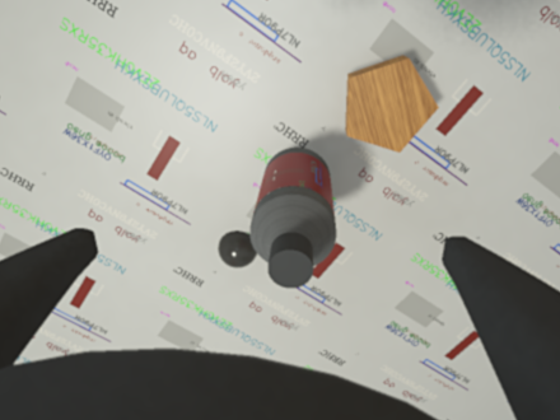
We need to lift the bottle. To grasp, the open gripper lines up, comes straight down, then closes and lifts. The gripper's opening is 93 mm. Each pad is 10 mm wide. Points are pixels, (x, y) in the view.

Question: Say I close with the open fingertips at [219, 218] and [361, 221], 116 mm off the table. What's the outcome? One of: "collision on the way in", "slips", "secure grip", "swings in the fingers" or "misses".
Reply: slips
